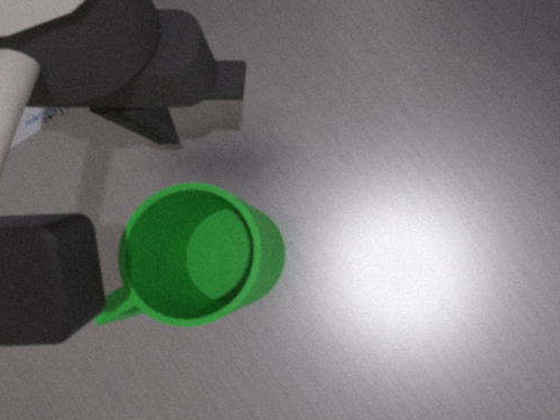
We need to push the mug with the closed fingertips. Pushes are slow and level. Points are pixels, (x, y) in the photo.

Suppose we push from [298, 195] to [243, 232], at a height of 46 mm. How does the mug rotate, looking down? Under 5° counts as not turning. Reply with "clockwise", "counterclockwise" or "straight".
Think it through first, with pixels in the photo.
In the photo, it goes mostly left.
The center of mass is at [209, 259]. Projected to the push's height, it's at [204, 259].
The push's line passes through the center of mass.
Pushing left, through the center of mass, slides it with almost no turn.
Answer: straight
